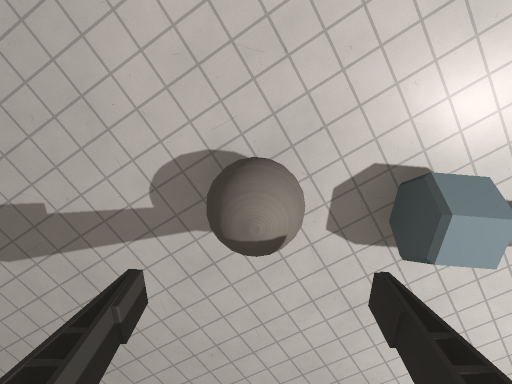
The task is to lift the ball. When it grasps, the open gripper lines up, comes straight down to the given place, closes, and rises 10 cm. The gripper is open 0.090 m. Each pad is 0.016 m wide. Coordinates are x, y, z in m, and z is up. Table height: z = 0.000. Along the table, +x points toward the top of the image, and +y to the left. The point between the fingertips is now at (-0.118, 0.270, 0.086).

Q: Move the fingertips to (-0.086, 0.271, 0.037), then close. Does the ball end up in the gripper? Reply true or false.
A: false

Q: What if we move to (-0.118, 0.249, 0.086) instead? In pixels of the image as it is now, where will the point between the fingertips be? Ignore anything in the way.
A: (311, 287)

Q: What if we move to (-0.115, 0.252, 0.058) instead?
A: (294, 245)

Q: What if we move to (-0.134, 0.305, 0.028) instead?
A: (203, 245)

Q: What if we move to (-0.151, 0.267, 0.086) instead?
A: (264, 348)

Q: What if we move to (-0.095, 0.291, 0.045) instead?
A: (217, 197)

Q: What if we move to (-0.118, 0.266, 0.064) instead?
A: (267, 256)

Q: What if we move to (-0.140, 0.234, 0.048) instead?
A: (323, 274)
